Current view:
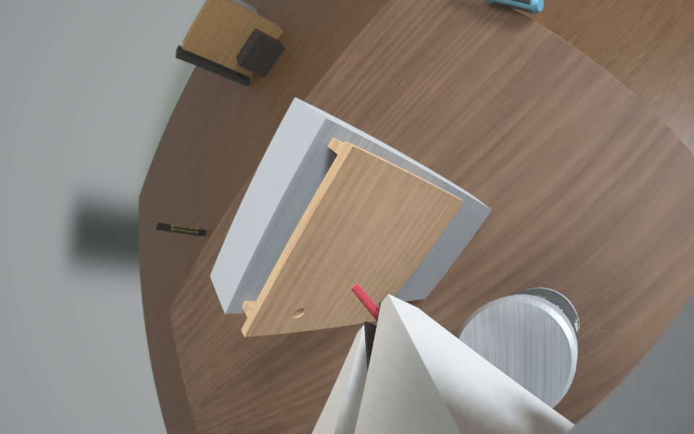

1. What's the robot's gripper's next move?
Move the grasped screw 20 mm to the left and 17 mm away from the viewer. Then guide it straight in.
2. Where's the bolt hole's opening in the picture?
[298, 313]
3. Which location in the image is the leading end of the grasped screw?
[355, 287]
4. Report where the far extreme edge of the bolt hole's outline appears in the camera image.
[300, 315]
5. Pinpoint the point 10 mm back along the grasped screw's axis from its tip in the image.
[374, 310]
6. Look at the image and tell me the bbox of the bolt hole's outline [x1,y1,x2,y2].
[293, 309, 304, 317]
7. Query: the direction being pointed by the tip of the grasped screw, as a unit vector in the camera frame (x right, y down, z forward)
[-0.54, -0.57, 0.62]
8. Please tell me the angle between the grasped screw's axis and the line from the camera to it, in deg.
62
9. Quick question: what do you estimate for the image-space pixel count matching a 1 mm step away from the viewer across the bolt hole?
1.4
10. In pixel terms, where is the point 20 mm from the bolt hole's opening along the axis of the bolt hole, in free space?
[326, 356]
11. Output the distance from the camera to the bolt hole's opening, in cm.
11.8 cm
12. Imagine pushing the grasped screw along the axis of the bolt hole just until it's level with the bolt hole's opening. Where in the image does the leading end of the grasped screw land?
[331, 258]
